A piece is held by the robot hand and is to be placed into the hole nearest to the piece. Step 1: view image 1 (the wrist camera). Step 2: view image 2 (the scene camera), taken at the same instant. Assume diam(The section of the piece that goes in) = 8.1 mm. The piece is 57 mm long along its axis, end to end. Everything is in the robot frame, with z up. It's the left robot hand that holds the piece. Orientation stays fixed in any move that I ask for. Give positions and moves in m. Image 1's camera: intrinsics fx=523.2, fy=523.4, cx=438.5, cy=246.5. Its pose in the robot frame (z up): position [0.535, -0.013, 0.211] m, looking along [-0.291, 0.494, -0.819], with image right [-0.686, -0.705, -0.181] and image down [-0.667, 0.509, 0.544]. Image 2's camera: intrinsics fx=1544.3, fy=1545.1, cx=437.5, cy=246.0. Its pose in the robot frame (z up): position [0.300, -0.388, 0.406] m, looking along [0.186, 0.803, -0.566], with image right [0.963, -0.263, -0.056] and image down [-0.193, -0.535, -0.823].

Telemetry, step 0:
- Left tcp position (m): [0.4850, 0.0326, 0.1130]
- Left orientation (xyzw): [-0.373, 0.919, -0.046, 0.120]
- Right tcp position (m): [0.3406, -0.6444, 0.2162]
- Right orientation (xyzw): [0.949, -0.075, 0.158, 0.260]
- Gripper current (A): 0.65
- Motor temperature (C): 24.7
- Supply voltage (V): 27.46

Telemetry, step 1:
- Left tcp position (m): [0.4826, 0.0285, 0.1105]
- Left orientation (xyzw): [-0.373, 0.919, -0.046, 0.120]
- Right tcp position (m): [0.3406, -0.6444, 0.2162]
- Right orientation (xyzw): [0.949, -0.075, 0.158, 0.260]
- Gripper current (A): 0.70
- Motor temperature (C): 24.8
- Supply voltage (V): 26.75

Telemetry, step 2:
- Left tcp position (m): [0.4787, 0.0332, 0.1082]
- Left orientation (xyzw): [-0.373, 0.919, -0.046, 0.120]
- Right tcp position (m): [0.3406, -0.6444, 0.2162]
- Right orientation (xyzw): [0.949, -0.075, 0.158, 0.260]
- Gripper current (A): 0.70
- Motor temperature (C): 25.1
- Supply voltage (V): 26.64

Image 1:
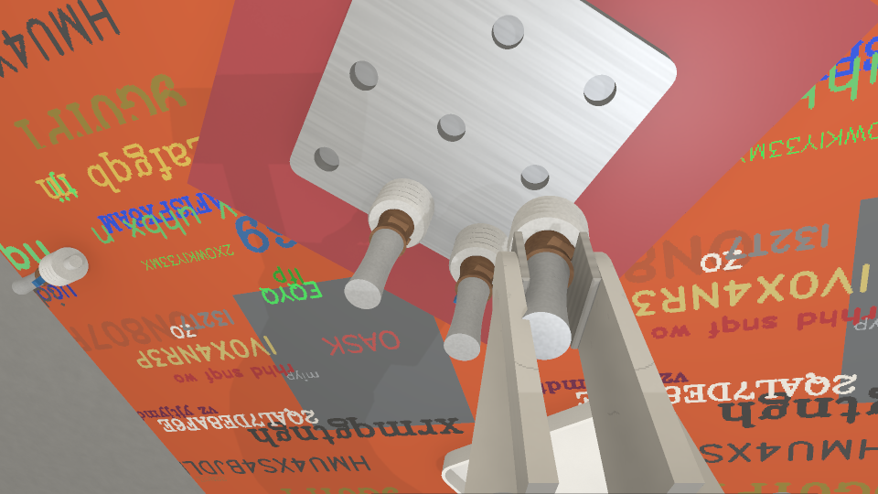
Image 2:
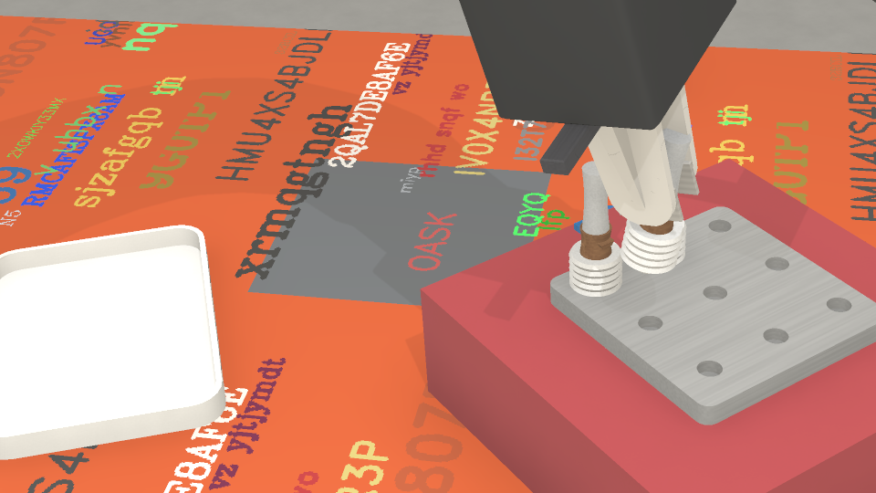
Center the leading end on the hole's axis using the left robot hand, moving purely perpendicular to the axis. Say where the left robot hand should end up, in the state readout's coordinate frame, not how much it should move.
[0.4824, 0.0366, 0.1082]

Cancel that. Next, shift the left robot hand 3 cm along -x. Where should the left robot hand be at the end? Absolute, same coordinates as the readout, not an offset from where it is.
[0.4487, 0.0332, 0.1082]
